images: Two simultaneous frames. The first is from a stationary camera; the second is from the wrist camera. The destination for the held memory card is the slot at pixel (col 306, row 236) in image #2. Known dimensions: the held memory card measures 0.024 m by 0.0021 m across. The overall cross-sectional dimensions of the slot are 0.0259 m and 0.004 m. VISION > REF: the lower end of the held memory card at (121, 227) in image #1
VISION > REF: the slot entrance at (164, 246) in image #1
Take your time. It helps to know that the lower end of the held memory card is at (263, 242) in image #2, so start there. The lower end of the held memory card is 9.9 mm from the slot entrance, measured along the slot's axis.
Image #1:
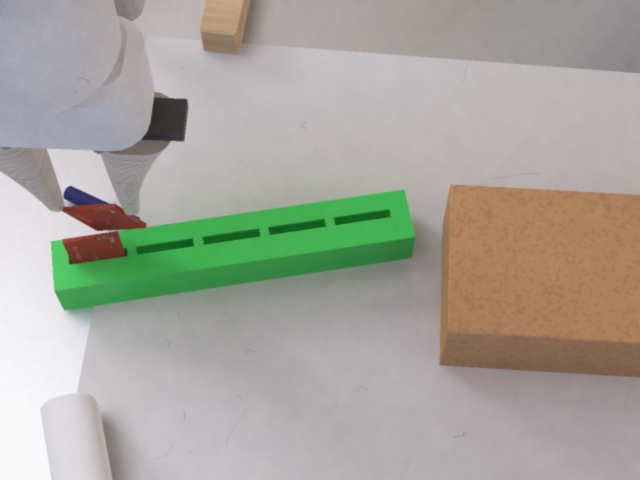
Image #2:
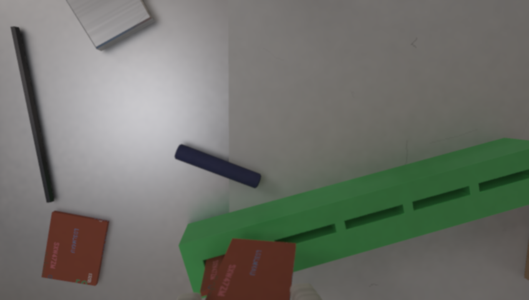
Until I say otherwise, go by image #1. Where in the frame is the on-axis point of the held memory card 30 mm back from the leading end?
(90, 208)
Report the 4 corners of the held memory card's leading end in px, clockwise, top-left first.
(97, 226), (146, 223), (146, 228), (97, 231)
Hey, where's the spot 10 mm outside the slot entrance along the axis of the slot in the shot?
(162, 236)
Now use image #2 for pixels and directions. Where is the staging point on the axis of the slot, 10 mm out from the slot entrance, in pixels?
(312, 248)
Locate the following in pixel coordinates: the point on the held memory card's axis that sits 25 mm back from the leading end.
(248, 297)
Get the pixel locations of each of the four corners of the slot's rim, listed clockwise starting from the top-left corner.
(274, 240), (334, 223), (336, 232), (277, 249)
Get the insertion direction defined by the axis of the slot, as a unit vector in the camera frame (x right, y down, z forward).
[-0.09, -0.14, 0.99]
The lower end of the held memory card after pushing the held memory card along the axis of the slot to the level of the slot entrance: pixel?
(261, 231)
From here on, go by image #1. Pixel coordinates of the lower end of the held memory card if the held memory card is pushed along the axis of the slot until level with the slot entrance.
(125, 237)
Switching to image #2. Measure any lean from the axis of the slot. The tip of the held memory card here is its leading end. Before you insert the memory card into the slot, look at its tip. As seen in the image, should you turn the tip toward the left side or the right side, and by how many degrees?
The left side, 18 degrees
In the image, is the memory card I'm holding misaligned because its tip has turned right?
Yes
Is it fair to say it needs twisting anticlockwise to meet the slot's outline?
Yes
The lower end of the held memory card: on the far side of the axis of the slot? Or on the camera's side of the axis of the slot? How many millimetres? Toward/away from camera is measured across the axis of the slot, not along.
Camera's side, 9.0 mm
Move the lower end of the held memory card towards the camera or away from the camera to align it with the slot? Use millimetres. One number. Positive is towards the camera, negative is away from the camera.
-9.0
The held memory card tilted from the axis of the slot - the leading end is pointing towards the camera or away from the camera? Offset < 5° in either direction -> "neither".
Towards
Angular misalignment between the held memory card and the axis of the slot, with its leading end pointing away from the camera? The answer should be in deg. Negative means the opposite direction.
-7
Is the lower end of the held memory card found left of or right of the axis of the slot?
Left
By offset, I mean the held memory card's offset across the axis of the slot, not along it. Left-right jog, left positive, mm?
-16.4 mm
